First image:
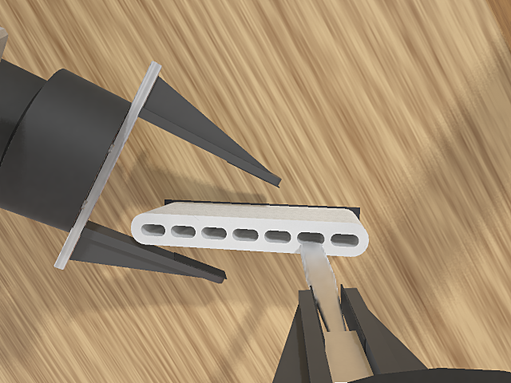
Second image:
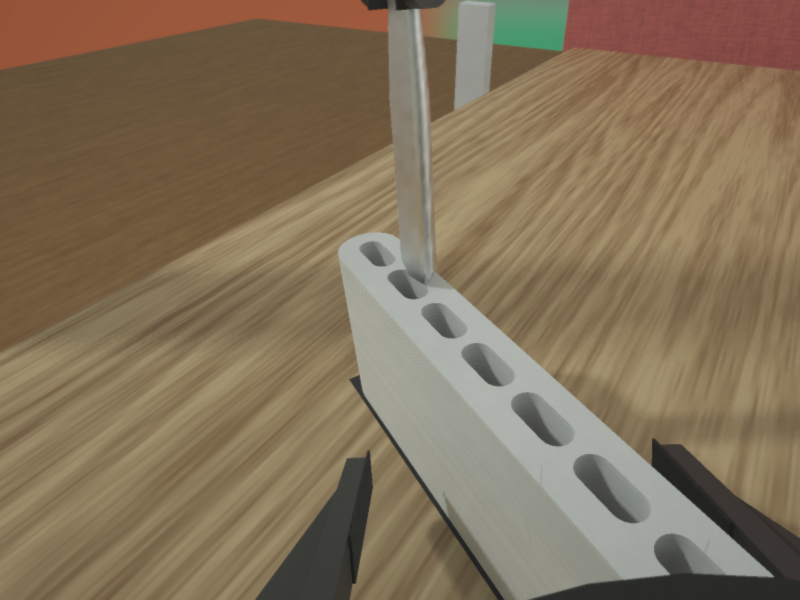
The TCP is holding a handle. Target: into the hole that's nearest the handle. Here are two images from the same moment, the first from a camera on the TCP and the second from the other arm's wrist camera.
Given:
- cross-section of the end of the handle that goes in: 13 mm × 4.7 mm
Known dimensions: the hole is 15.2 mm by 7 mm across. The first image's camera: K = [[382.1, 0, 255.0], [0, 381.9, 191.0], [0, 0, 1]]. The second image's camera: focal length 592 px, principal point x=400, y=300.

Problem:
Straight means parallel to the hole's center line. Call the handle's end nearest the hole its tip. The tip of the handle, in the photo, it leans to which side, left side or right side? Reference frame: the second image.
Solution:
left
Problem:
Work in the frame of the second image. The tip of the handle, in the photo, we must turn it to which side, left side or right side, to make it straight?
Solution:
right
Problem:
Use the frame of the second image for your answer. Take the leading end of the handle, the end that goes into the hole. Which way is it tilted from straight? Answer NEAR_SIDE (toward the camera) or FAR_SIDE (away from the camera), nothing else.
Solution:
NEAR_SIDE
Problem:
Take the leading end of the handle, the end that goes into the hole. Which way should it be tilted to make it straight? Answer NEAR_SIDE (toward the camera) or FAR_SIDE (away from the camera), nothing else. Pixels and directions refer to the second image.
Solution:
FAR_SIDE
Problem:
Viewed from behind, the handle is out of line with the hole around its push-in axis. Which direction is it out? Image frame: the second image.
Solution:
Counterclockwise
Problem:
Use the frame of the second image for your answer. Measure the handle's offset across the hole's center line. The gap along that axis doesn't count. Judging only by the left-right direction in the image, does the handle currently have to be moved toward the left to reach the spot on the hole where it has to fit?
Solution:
Yes
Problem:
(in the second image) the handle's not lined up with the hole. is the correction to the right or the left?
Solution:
to the left
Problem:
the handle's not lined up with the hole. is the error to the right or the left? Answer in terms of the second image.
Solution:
to the right
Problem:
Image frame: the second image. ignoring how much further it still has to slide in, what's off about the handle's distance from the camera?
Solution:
it's too far
